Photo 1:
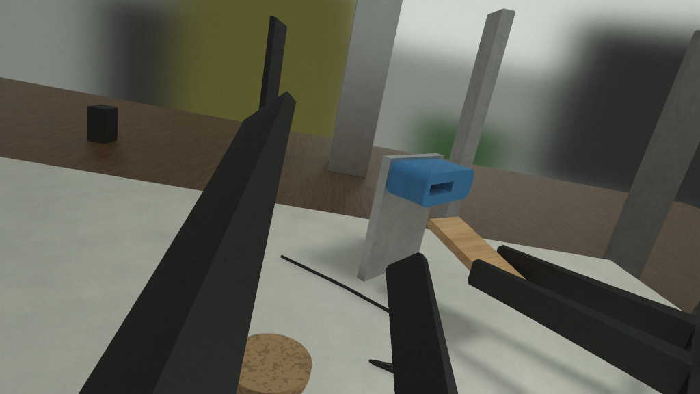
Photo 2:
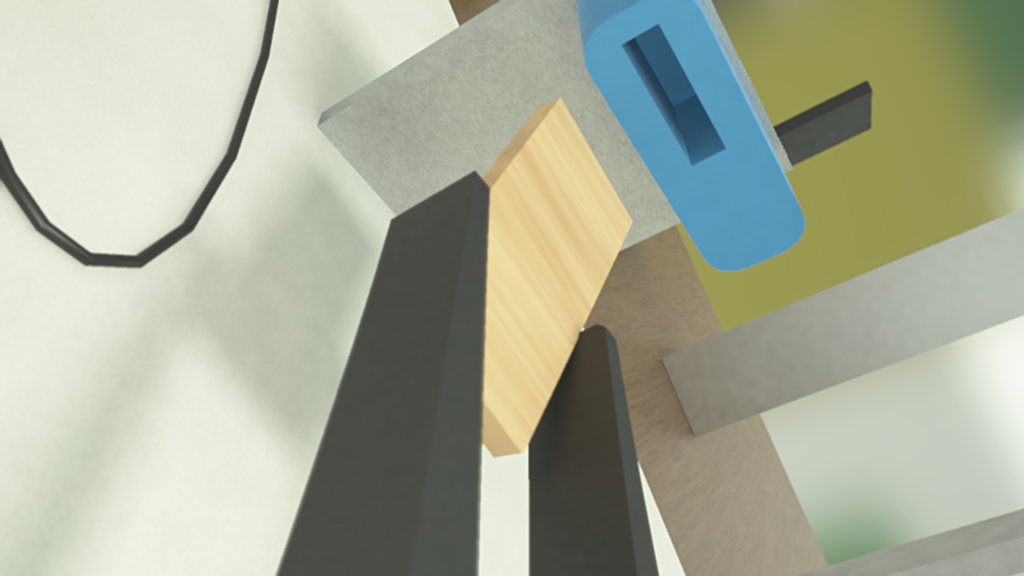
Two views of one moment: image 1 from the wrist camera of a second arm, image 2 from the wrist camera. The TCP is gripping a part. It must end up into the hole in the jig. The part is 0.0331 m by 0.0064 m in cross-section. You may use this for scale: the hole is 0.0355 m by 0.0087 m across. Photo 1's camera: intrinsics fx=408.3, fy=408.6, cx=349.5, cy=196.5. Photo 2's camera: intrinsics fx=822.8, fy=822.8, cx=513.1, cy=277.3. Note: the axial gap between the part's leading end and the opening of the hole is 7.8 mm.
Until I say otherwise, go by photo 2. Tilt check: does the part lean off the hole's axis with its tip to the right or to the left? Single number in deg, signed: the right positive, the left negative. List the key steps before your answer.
Tip at [586, 166]
50 mm back along its center line: [504, 299]
If it were straight, that would be at [604, 319]
The difference has a component of 92.6 px to the left
At about 5.6 px/mm, that's 92.6 / 5.6 = 16.5 mm
Its back end leans asin(16.5 / 50) = 19° that way, so its tip points to the right
Answer: +19
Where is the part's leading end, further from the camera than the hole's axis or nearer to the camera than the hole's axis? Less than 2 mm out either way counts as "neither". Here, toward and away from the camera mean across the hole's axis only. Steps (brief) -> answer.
Photo 2: tip at [586, 166], hole at [676, 99]
Photo 1: tip at [442, 220], hole at [441, 188]
Let g be the gap along the axis, d the offset away from photo 2's camera, and s the offset to the right in photo 2
s ≈ -22.2 mm
In photo 2 it looks 7.3 mm out along the axis: 0.5 g + 0.86 d + 0.1 s = 7.3
In photo 1 it looks 9.5 mm out along the axis: 0.91 g + 0.42 d + 0.02 s = 9.5
Solving: g = 8.0 mm, d = 6.4 mm
Answer: Further
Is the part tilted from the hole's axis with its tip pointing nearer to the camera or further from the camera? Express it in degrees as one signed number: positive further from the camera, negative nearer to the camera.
+8
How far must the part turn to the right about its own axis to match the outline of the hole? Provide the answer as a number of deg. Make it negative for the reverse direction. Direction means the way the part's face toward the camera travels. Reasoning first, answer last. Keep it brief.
Across its tip, its midline runs from [548, 102] to [621, 225]
Matched to the hole, that would run from [550, 101] to [619, 226]
So it's rolled about 2° to the left
Answer: +2
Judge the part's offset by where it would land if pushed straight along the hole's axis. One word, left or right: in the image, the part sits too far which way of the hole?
left
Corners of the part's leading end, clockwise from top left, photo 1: [429, 218], [458, 216], [455, 222], [426, 225]
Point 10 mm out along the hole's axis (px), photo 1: [453, 192]
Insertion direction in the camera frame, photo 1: [-0.73, -0.33, 0.59]
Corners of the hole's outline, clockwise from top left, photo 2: [621, 44], [658, 23], [726, 148], [691, 166]
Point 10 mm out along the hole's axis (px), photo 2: [683, 121]
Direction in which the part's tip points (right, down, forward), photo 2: [0.36, -0.58, 0.74]
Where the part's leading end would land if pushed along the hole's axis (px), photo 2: [583, 147]
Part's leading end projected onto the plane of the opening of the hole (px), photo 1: [434, 217]
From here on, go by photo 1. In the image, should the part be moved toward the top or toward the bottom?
Top
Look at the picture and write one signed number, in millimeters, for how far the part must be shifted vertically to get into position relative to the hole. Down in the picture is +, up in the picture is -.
-22.3 mm
